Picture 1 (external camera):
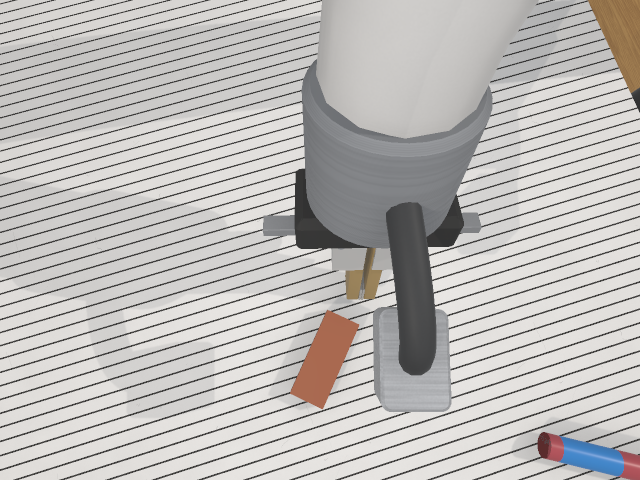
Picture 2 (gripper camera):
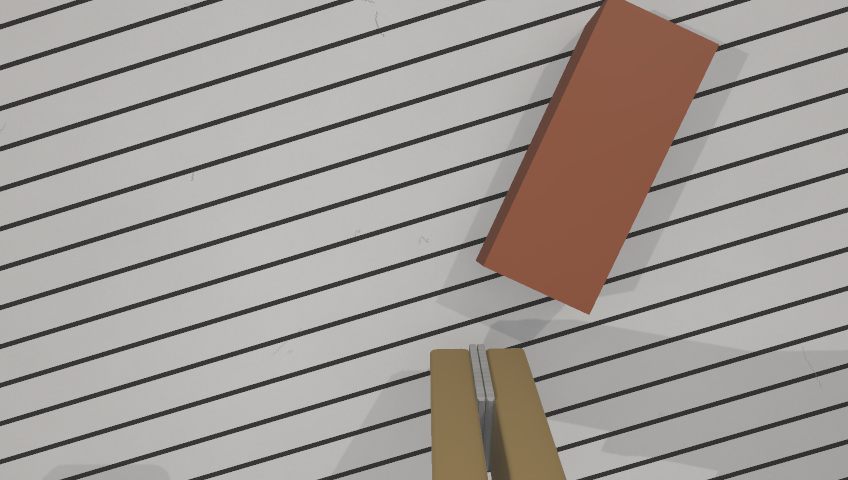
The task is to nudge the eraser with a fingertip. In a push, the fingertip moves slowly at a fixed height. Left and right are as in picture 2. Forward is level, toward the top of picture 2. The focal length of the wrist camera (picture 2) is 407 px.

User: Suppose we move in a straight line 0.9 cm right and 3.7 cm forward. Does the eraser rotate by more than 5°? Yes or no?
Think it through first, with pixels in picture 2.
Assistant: The push goes from (474, 378) to (517, 207).
In picture 2, it goes mostly up.
The center of mass is at (587, 161).
The push's line passes left of the center of mass.
Pushing up, left of the center of mass, turns it clockwise.
Answer: Yes

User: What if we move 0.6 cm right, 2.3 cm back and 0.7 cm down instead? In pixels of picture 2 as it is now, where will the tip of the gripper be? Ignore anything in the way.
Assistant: (495, 463)

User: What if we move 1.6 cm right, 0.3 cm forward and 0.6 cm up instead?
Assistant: (557, 375)

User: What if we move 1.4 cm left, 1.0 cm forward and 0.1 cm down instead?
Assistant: (409, 332)
